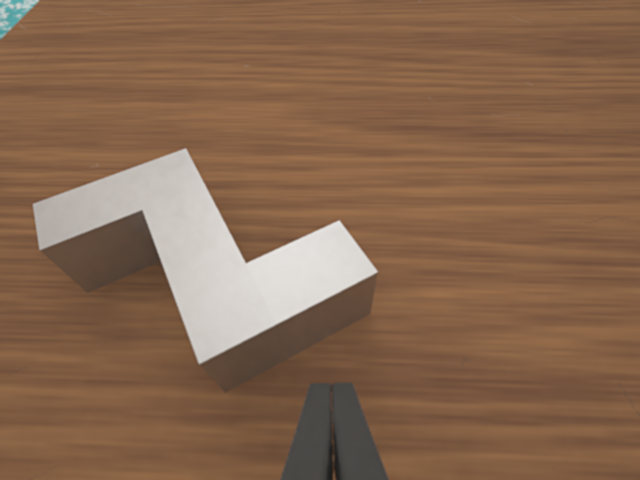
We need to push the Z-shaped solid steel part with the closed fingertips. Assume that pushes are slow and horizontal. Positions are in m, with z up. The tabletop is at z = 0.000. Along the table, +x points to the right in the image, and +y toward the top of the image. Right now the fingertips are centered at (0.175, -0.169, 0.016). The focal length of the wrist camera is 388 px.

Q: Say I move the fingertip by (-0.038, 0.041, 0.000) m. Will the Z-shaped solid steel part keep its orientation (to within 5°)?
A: Yes.

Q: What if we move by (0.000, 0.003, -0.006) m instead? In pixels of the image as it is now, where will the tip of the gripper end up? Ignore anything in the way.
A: (331, 402)

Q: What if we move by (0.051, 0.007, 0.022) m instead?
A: (514, 362)

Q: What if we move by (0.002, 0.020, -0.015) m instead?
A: (337, 361)

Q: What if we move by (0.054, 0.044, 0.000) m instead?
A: (472, 285)
